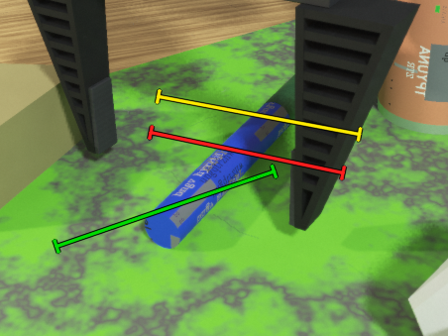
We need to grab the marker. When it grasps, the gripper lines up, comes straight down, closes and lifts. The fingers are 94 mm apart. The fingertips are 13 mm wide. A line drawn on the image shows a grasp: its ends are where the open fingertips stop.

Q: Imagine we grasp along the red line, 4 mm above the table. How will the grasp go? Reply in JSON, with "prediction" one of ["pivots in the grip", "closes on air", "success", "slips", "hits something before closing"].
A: {"prediction": "success"}
